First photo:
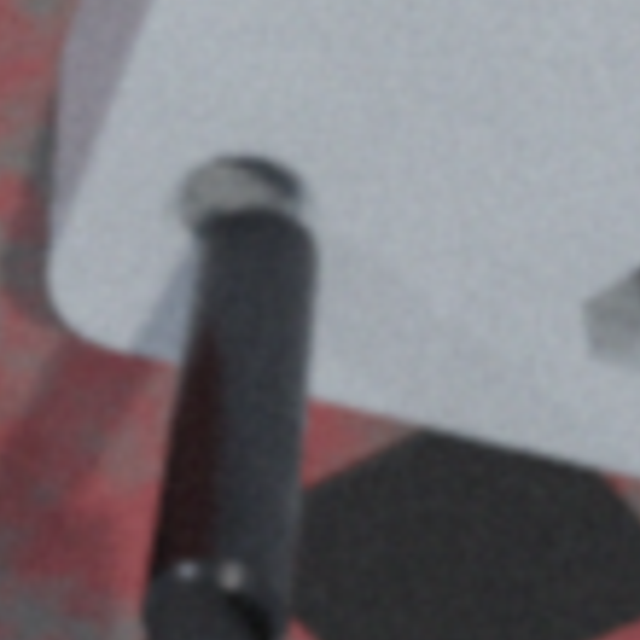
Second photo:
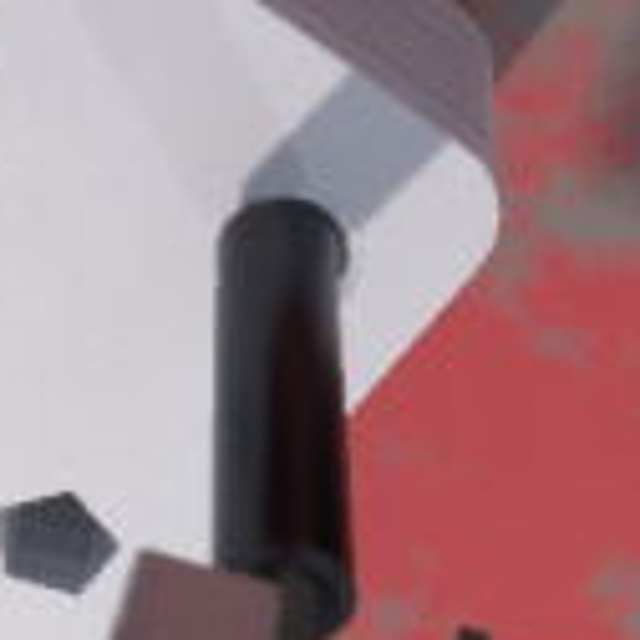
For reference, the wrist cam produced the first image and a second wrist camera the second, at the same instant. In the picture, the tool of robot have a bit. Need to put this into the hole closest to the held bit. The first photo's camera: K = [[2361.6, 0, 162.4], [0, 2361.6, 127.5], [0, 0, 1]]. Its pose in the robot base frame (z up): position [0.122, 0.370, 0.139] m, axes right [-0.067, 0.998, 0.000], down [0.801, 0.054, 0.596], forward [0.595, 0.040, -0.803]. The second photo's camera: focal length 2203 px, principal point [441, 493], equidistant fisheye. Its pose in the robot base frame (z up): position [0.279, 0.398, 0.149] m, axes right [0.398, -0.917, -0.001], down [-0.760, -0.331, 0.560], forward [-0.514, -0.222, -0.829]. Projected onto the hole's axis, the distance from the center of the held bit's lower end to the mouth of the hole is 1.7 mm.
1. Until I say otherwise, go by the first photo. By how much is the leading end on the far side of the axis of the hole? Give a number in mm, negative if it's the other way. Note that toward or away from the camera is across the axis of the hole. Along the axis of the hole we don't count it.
1.6
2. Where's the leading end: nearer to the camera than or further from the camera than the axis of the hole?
Further
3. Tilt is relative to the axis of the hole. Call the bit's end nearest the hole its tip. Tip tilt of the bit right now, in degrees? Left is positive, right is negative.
-5.7°
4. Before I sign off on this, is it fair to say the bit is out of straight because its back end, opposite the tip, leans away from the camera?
No
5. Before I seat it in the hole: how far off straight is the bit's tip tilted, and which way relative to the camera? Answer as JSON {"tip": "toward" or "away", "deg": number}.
{"tip": "away", "deg": 5.0}
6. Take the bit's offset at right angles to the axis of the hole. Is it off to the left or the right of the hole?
right
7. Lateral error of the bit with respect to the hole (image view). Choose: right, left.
Right
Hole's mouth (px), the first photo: [240, 214]
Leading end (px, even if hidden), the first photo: [259, 251]
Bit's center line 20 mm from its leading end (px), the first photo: [234, 458]
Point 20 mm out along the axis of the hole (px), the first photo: [250, 439]
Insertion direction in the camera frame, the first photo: [0.00, -0.60, 0.80]
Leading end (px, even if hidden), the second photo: [276, 244]
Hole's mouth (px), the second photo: [287, 258]
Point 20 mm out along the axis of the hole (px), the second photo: [266, 425]
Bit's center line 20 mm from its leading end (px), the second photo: [279, 445]
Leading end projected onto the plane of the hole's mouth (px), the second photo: [277, 232]
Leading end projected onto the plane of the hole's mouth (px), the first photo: [258, 234]
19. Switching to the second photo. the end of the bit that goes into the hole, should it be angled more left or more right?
right
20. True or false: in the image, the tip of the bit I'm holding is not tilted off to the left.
False
